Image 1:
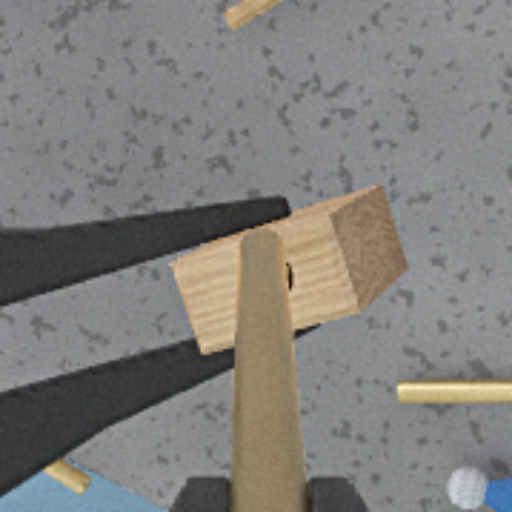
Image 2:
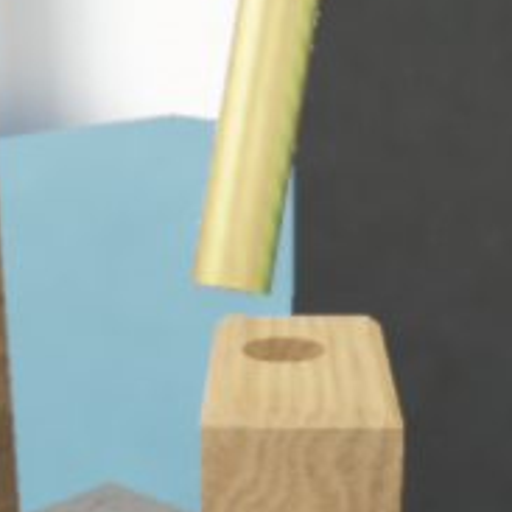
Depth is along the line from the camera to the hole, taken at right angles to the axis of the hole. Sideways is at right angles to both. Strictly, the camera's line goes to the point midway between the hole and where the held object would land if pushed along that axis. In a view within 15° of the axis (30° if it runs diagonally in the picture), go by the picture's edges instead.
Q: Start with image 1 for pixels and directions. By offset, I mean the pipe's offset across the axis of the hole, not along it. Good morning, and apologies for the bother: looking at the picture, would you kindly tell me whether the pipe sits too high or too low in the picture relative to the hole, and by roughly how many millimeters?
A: Too high, by 5.4 mm
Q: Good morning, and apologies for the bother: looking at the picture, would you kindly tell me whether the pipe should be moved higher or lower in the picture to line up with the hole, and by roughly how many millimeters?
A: Lower, by 5.4 mm
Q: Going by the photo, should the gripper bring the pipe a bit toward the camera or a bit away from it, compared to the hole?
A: A bit away from the camera, 4.0 mm.
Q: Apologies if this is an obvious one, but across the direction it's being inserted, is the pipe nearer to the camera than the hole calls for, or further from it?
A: nearer
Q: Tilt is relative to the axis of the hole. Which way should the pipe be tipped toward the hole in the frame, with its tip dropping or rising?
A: dropping
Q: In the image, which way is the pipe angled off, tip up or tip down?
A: Tip up
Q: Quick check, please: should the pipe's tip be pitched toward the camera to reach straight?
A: Yes
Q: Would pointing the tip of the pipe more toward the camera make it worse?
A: No
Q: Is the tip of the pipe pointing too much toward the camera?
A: No
